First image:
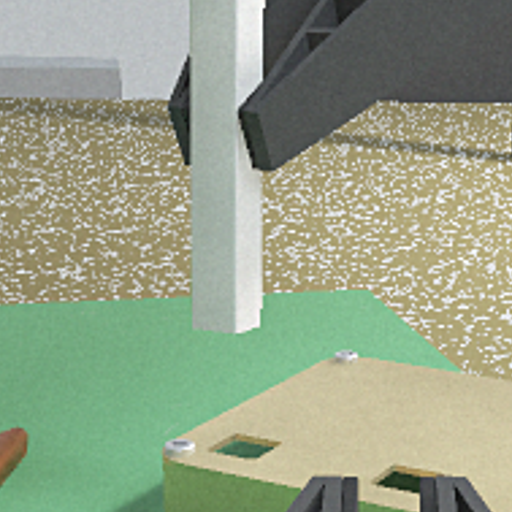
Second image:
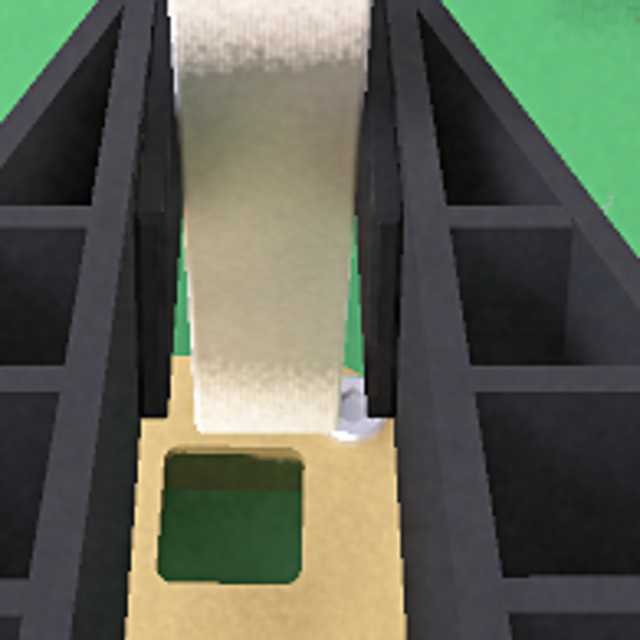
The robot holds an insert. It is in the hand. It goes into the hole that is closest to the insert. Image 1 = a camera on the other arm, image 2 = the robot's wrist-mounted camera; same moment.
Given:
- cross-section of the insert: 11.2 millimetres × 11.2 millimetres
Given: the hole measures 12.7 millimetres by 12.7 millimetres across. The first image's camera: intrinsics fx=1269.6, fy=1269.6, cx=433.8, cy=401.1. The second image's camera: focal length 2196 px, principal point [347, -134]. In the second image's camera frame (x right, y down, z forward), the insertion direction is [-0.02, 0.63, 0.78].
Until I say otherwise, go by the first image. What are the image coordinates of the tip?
[226, 326]
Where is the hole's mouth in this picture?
[244, 446]
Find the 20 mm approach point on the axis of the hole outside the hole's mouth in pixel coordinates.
[243, 360]
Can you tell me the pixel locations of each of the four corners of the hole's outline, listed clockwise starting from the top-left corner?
[204, 450], [235, 433], [283, 442], [254, 460]
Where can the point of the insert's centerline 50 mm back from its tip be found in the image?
[226, 89]
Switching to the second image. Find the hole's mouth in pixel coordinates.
[231, 513]
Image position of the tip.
[268, 365]
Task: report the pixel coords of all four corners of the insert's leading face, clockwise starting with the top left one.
[199, 300], [337, 300], [339, 432], [195, 433]
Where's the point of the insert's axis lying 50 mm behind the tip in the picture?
[270, 43]
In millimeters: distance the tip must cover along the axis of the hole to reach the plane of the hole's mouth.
27 mm
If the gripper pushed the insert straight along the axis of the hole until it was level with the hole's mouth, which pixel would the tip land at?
[271, 503]
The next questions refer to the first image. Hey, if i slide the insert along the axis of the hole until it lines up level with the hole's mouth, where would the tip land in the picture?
[228, 445]
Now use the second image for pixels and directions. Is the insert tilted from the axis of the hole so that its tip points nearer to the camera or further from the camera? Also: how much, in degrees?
further, 3.6 degrees
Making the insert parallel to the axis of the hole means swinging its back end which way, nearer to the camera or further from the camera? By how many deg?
further, 3.6 degrees
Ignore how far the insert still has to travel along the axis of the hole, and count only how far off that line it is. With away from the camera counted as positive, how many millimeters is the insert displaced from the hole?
1 mm
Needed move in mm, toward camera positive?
1 mm
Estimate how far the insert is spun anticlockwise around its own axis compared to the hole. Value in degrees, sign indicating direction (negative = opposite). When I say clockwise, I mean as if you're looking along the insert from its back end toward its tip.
+1.8
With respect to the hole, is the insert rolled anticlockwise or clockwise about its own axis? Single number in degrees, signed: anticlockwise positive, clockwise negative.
+1.8
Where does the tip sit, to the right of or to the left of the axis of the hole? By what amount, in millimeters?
right, 4 mm
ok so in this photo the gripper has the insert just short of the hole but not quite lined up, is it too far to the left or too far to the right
too far to the right
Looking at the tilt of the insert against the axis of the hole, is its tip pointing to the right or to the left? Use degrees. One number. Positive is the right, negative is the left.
-0.7
